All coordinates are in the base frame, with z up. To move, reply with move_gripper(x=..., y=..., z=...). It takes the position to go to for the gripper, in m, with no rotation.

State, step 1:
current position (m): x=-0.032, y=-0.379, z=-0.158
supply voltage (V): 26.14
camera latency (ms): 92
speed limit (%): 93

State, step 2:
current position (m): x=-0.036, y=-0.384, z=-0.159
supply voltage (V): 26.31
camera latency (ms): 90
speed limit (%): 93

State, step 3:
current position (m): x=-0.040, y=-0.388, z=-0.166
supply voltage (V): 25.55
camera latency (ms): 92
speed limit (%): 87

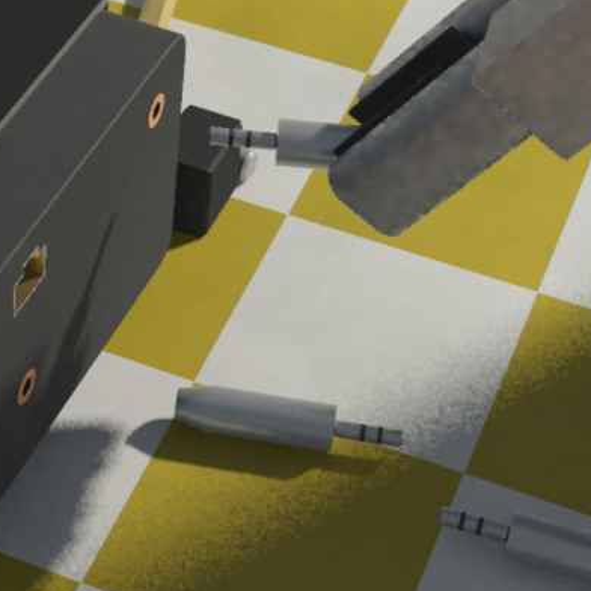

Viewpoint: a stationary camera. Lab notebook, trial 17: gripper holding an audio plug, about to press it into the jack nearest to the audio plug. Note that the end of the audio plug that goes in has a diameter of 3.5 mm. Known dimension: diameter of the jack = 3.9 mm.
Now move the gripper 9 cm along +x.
move_gripper(x=0.050, y=-0.388, z=-0.166)

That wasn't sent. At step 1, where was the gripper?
x=-0.032, y=-0.379, z=-0.158

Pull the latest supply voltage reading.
25.55 V
